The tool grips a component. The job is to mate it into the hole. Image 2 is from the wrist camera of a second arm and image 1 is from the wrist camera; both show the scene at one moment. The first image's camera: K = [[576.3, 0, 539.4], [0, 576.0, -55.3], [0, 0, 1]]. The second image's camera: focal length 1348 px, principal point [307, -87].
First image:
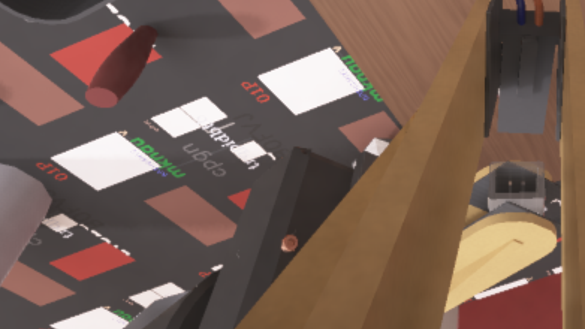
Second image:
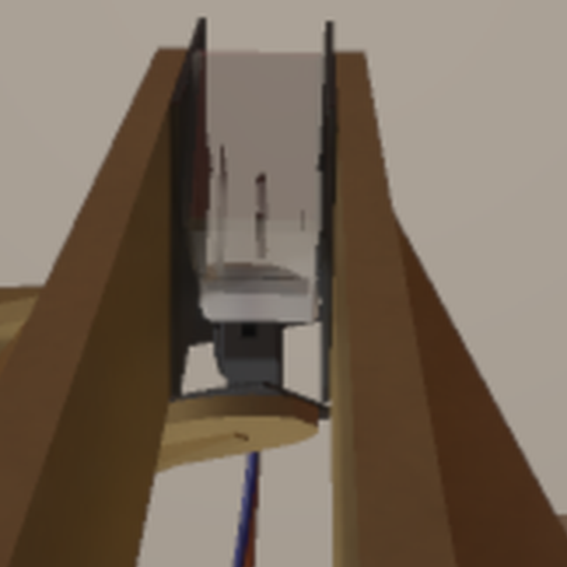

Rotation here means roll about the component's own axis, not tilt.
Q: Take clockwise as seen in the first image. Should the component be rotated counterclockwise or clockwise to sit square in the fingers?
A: Clockwise
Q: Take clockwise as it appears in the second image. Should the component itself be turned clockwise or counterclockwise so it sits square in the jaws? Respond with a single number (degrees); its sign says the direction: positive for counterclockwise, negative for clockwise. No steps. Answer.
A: 3
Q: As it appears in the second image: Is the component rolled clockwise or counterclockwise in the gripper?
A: Clockwise
